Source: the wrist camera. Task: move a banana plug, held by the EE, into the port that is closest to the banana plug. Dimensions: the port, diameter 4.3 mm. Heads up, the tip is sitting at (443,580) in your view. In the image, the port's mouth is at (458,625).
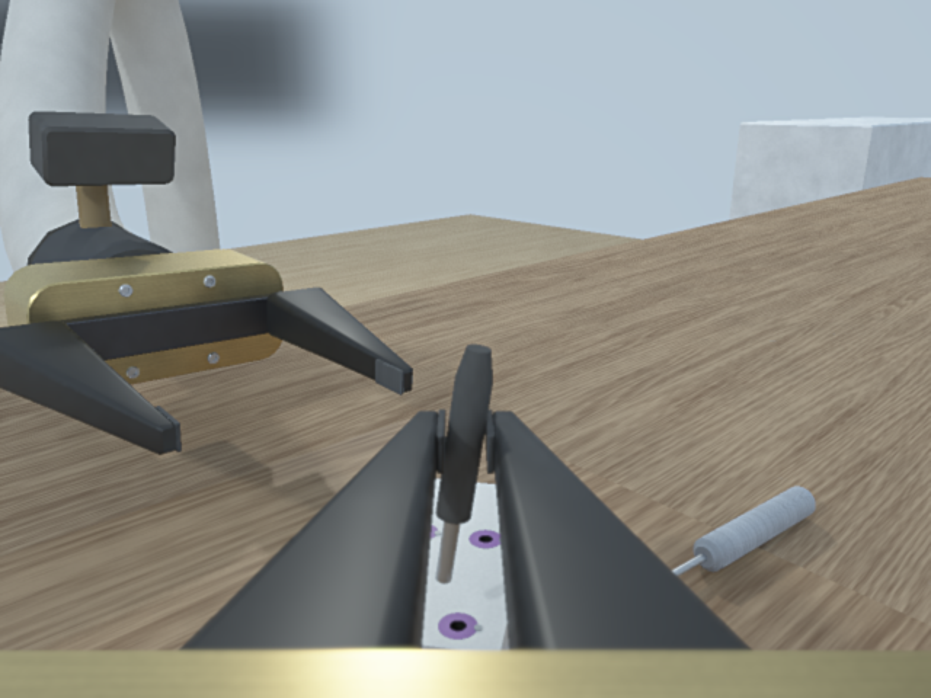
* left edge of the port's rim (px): (449,626)
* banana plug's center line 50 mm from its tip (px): (473,385)
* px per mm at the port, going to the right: 4.2
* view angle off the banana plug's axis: 54°
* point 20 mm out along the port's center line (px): (457,554)
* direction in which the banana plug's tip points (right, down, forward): [-0.14, 0.94, 0.32]
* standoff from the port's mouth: 12 mm
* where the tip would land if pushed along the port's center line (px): (443,622)
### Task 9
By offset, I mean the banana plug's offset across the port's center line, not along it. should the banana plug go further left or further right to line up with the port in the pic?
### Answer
further right
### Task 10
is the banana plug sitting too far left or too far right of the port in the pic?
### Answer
too far left
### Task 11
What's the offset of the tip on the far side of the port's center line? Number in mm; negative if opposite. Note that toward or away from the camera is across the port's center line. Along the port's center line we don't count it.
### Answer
1
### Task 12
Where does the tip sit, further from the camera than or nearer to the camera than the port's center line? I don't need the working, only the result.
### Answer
further
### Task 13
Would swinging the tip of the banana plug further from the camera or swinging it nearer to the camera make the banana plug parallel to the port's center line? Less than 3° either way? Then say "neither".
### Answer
neither
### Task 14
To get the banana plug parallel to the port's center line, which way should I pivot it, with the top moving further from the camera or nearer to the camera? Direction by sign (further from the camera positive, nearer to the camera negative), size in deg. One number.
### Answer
0
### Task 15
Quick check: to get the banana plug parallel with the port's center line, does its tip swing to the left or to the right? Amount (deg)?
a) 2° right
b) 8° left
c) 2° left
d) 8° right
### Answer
d
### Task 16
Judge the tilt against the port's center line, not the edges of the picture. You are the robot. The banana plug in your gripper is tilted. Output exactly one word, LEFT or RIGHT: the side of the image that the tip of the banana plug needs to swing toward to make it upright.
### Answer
RIGHT
